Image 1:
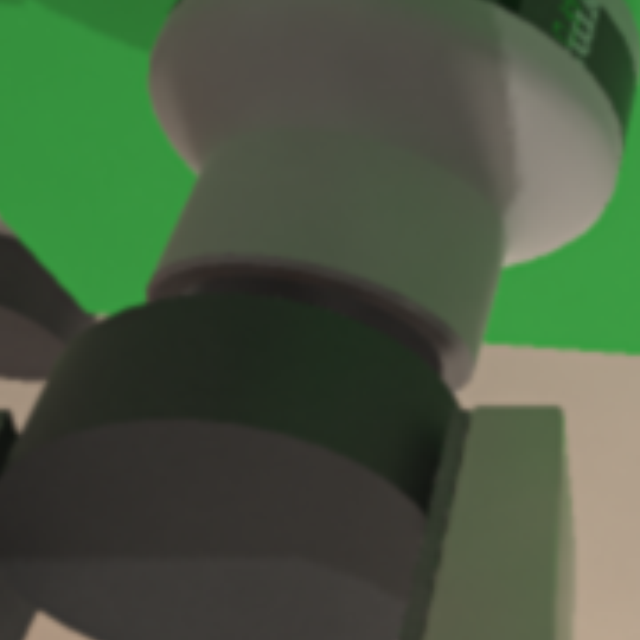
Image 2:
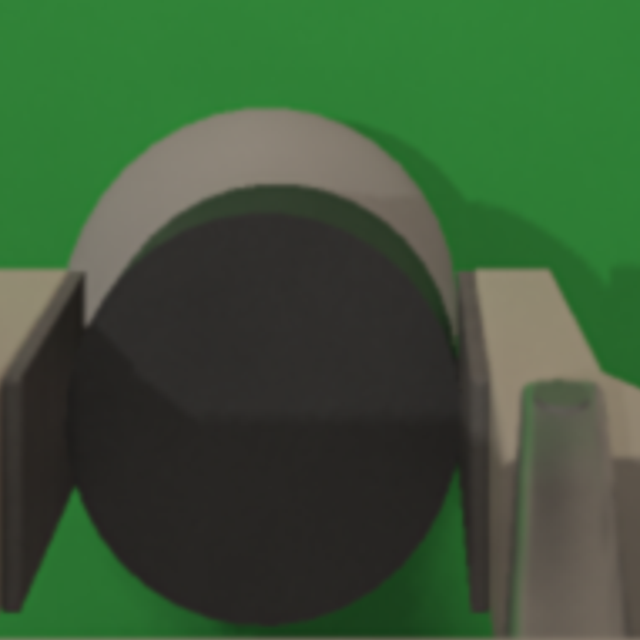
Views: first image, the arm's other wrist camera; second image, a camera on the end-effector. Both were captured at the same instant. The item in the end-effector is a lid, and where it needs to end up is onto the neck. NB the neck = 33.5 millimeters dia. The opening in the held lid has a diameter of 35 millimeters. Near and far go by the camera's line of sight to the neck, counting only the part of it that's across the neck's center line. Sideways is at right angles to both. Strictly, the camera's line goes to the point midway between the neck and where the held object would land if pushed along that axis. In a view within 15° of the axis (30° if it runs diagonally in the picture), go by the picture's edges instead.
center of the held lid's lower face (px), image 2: (275, 367)
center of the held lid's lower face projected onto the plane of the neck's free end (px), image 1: (297, 333)
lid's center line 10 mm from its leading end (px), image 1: (229, 529)
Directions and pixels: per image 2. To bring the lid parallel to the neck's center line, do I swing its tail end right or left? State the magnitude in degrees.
right, 7.4 degrees
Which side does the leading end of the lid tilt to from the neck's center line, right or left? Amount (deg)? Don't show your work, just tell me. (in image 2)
right, 7.4 degrees
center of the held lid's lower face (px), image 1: (262, 429)
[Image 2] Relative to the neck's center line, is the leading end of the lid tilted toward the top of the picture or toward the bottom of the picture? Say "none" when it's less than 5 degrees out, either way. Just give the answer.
up
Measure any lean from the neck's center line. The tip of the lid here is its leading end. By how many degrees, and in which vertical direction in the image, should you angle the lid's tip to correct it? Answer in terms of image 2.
12.5° down
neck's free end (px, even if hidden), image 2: (267, 336)
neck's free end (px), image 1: (309, 343)
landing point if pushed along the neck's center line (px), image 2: (272, 355)
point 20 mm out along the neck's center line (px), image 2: (273, 360)
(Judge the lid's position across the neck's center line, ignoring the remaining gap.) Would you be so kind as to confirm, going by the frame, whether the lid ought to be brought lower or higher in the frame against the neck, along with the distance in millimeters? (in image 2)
Higher, 2.1 mm
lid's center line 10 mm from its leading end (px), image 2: (266, 405)
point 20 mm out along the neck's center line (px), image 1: (232, 554)
